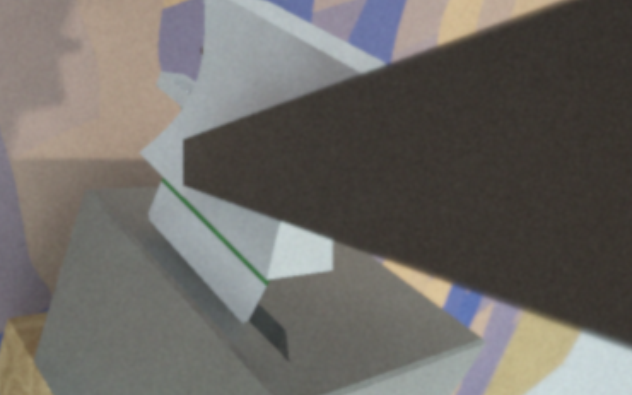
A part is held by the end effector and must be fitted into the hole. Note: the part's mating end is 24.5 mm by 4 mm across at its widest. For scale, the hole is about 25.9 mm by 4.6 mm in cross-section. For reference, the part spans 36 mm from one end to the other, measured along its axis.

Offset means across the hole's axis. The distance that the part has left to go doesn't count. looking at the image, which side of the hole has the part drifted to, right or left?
left

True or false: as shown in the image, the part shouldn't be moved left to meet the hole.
True

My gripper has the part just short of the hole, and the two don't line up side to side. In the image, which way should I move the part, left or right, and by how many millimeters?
Right, 6.1 mm

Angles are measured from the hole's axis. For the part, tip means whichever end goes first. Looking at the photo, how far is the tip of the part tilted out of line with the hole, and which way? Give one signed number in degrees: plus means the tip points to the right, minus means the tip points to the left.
-3°

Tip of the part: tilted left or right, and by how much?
Left by 3°

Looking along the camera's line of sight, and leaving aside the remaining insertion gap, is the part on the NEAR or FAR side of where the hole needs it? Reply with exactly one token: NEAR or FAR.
FAR
